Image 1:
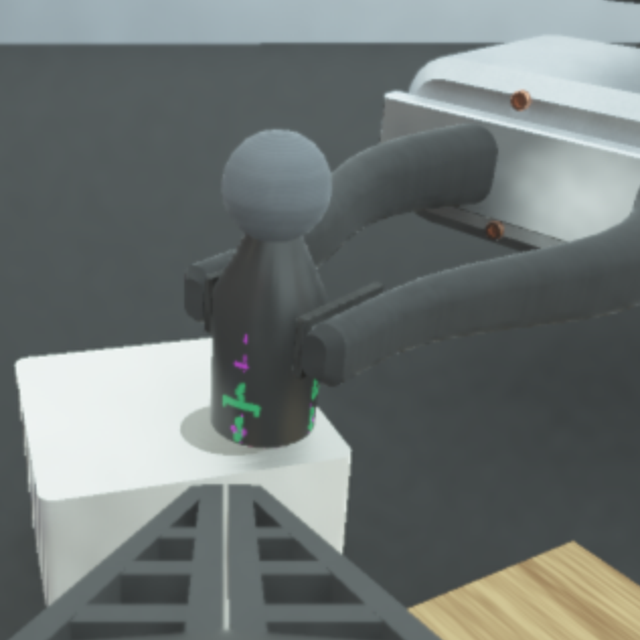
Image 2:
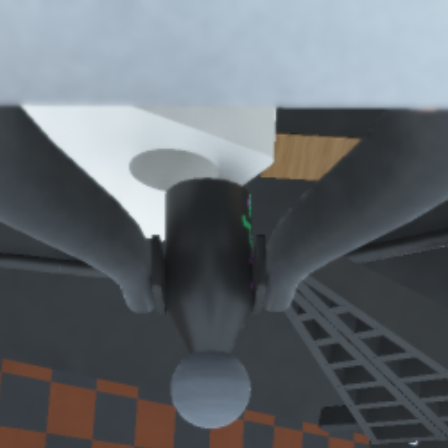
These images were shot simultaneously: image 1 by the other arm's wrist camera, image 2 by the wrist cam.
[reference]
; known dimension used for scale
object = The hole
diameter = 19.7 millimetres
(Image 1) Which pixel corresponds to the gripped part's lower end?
x=262, y=420
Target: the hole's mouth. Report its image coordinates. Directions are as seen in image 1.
x=232, y=428
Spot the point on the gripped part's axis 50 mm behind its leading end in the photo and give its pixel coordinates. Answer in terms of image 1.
x=279, y=138
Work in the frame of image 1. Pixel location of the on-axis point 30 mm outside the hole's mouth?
x=234, y=274
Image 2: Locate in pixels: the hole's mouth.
x=174, y=172
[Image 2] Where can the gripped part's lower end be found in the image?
x=207, y=195
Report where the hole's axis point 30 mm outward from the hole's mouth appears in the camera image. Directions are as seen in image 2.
x=165, y=304
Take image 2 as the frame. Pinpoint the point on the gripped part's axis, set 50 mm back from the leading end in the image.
x=211, y=423
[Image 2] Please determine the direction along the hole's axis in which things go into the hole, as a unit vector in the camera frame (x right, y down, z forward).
[0.04, -0.99, 0.16]
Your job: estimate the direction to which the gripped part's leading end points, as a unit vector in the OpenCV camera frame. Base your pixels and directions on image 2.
[-0.02, -0.99, 0.12]
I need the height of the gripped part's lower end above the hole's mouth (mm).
4.8 mm
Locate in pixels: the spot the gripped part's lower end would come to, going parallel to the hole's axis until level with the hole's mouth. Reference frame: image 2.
x=209, y=174
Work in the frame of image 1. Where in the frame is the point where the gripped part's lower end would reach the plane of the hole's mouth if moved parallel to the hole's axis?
x=261, y=443
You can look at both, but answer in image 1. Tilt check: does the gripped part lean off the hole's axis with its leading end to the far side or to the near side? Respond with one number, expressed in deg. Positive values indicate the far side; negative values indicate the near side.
4
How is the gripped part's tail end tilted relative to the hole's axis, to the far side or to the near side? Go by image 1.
near side
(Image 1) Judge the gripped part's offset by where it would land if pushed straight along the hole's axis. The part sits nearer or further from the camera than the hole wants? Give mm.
Nearer, 5.3 mm.
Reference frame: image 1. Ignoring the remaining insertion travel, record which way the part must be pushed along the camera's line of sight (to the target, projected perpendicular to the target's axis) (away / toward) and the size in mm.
Away, 5.3 mm
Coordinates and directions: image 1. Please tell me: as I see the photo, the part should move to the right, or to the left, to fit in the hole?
To the left
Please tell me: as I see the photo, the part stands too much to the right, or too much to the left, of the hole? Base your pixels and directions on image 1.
Too much to the right
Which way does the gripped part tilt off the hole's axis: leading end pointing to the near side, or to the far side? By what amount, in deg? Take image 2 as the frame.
near side, 2 degrees
